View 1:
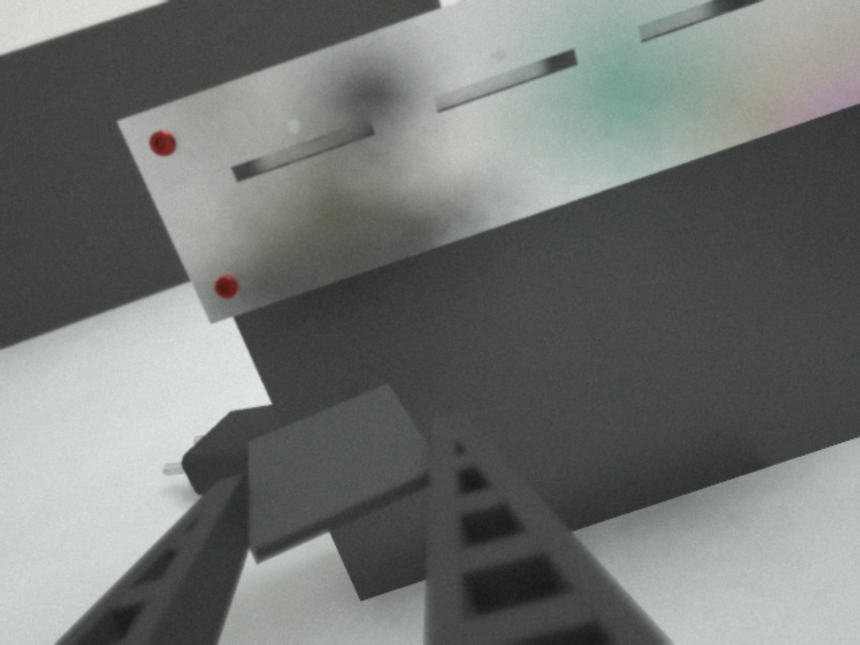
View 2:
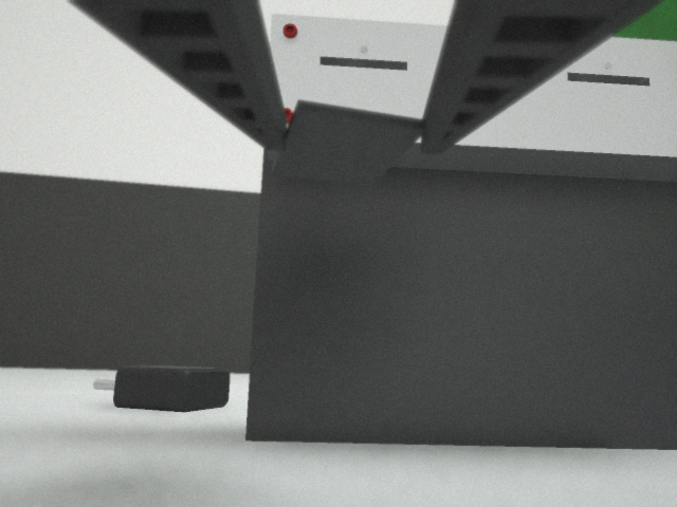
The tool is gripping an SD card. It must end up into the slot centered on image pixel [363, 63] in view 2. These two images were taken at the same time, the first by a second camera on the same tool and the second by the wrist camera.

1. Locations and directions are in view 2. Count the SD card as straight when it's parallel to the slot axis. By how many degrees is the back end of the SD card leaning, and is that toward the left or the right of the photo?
11°, toward the right.
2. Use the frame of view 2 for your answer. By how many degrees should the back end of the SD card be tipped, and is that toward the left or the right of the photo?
11°, toward the left.
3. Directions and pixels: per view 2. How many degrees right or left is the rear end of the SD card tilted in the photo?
11° right.
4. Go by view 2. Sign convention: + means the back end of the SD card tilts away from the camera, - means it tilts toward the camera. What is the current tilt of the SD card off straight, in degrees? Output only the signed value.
+2
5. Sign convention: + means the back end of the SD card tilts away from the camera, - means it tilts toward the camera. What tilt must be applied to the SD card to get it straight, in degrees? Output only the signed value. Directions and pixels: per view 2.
-2
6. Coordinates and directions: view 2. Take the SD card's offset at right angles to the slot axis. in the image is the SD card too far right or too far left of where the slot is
too far left
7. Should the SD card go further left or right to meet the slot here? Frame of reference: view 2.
right
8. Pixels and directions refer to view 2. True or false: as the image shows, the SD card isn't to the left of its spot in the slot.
False
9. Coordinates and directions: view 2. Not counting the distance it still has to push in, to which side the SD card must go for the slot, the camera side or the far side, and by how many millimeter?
To the far side, 41 mm.
